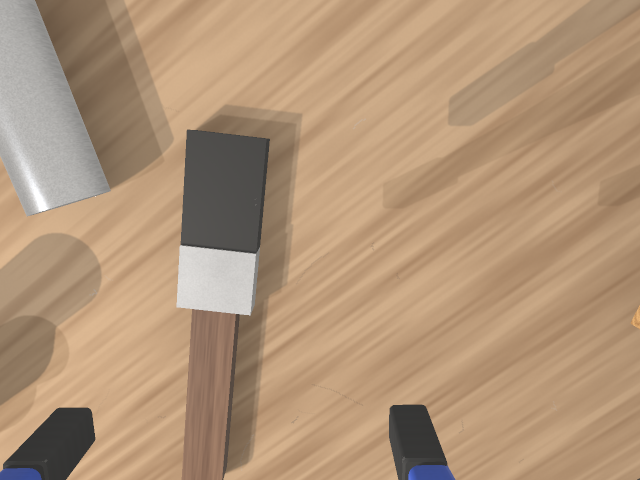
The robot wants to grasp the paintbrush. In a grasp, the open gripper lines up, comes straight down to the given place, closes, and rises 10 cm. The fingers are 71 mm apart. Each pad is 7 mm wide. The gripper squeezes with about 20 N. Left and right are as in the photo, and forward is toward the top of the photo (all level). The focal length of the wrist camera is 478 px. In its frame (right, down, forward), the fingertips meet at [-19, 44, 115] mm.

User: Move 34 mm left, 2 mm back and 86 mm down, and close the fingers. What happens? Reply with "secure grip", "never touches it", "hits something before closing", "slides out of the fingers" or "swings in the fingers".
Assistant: secure grip

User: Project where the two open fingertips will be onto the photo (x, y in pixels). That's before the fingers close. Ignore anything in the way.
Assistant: [109, 306] and [279, 304]

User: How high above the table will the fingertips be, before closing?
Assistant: 8 mm
